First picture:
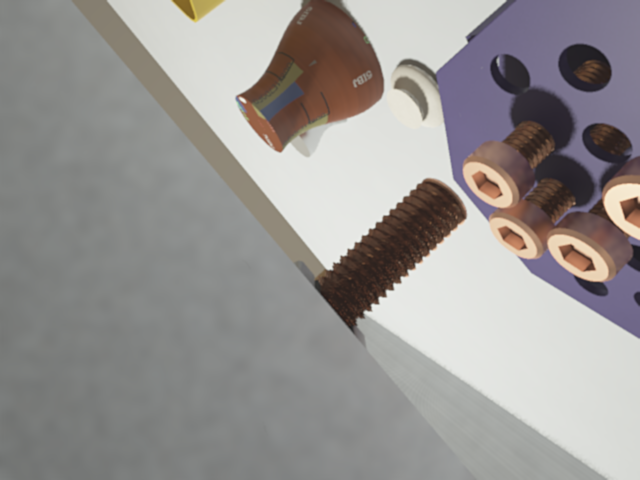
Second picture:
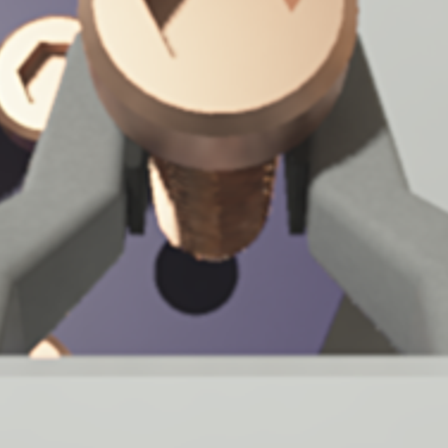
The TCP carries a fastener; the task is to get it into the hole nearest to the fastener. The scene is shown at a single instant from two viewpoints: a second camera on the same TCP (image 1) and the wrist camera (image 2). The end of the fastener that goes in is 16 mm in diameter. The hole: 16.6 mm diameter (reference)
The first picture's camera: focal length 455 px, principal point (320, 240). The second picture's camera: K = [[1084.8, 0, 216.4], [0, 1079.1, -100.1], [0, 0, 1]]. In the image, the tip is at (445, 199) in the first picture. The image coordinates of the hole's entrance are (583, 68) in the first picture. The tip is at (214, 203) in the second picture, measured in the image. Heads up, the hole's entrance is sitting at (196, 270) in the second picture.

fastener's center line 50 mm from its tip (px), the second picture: (217, 66)
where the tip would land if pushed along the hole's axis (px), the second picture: (213, 292)
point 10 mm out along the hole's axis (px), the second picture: (195, 258)
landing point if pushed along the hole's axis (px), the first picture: (593, 56)
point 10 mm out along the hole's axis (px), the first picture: (562, 89)
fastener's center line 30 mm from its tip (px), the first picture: (363, 275)
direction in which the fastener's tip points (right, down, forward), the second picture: [-0.01, 0.52, 0.86]
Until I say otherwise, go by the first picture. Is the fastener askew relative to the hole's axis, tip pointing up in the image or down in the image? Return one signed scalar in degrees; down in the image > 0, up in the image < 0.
0
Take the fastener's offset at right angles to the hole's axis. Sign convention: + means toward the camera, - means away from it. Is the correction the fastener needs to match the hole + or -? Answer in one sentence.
The correction is -.
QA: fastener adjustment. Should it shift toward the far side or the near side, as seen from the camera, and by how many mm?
Far side, 5.2 mm
